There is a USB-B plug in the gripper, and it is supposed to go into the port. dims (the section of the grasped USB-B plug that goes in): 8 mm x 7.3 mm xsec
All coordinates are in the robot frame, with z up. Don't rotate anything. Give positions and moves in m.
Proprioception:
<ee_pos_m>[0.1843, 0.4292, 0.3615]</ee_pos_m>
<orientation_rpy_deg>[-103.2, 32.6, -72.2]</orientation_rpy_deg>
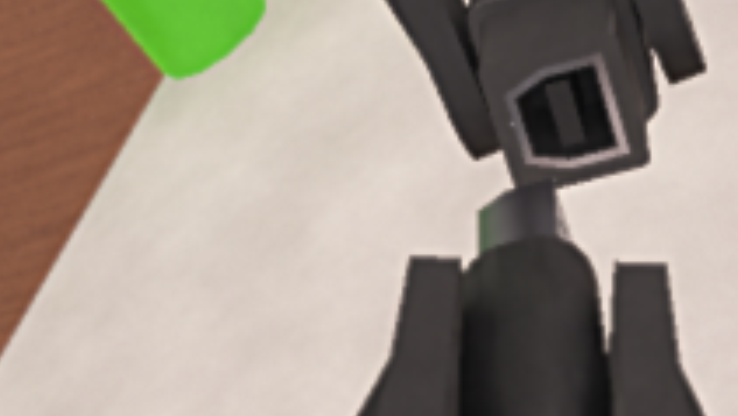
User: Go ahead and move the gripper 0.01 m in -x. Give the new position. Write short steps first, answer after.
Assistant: Now at [0.1843, 0.4292, 0.3615]
Move by [-0.0100, 0.0000, 0.0000]
x: 0.1843 - 0.0100 = 0.1743
y: 0.4292 + 0.0000 = 0.4292
z: 0.3615 + 0.0000 = 0.3615
So: [0.1743, 0.4292, 0.3615]
